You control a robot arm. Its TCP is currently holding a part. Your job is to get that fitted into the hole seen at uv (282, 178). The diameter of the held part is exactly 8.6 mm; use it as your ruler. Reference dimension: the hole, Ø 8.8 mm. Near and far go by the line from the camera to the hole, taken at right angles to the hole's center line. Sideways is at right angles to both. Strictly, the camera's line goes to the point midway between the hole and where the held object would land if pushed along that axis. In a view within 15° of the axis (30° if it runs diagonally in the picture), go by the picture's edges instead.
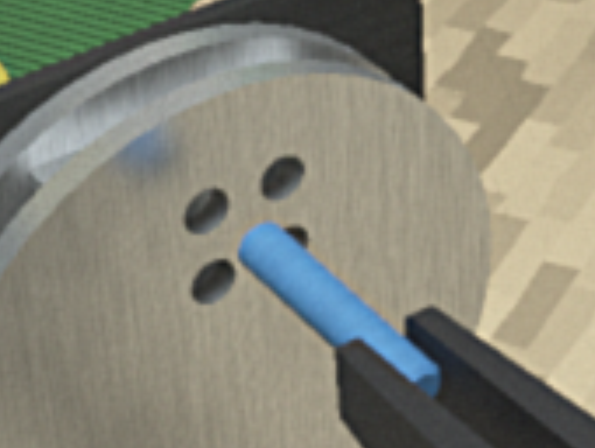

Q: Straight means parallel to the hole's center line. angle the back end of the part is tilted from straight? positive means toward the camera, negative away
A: -2°
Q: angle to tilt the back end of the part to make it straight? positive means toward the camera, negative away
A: +2°
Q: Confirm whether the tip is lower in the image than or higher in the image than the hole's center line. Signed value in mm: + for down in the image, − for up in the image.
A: +11
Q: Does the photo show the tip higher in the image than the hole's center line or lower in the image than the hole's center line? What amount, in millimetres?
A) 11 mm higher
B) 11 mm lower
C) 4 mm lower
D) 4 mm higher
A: B
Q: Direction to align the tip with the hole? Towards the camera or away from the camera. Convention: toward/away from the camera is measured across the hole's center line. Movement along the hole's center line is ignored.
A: Away
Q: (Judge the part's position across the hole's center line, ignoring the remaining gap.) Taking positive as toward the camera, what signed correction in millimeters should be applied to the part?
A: -10 mm
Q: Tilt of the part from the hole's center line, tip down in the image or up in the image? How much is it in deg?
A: 1 deg up
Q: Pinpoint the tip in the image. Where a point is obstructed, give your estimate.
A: (256, 241)
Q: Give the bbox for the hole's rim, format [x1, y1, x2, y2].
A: [260, 154, 304, 201]
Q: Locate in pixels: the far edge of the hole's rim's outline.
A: (296, 189)
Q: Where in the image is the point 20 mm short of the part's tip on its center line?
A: (328, 306)
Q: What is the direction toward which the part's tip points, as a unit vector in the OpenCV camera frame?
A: [-0.67, -0.49, 0.56]
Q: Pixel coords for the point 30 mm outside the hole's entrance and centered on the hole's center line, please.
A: (387, 263)
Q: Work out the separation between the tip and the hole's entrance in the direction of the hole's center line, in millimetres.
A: 14
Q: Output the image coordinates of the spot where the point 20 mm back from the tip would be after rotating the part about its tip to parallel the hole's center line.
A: (327, 302)
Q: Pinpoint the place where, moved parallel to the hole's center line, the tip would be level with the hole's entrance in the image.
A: (209, 201)
